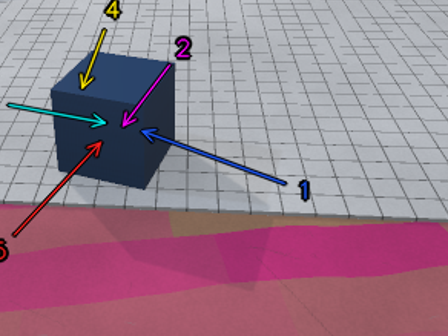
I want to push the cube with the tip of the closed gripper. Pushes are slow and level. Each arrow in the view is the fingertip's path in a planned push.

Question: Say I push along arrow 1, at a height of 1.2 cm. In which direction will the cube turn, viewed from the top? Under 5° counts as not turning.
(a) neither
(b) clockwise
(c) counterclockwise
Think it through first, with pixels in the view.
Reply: The push goes from (284, 183) to (142, 131).
In the view, it goes mostly left.
The center of mass is at (116, 116). Projected to the push's height, it's at (117, 121).
The push's line passes through the center of mass.
Pushing left, through the center of mass, slides it with almost no turn.
Answer: a
